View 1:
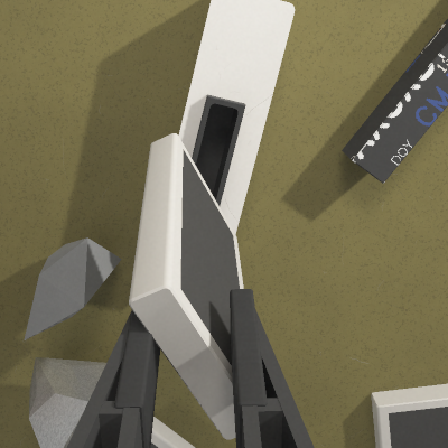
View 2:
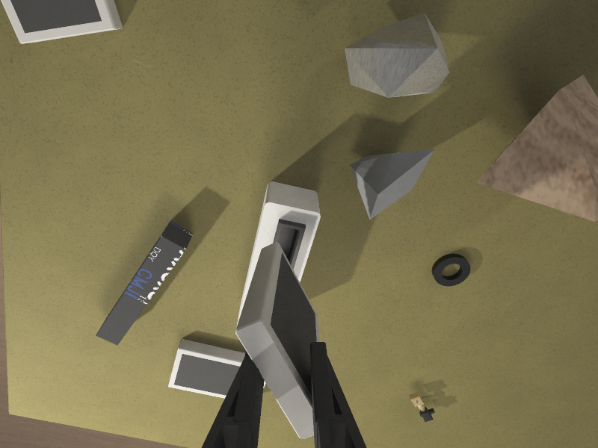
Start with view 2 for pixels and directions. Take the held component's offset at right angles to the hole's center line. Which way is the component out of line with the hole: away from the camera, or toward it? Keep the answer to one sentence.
It is out of line toward the camera.

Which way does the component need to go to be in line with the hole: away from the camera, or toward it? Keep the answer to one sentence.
It needs to go away from the camera.

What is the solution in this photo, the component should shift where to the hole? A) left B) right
A

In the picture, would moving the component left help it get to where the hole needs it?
Yes

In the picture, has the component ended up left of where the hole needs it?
No

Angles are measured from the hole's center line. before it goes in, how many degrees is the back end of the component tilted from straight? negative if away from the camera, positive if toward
+13°

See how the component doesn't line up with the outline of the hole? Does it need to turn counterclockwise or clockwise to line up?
clockwise

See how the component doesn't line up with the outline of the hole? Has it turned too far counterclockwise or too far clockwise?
counterclockwise

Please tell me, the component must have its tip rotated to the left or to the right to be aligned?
To the left.

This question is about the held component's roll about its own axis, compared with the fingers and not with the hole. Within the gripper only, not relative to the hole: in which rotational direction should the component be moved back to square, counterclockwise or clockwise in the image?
Clockwise

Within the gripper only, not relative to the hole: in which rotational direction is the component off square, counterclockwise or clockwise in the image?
Counterclockwise
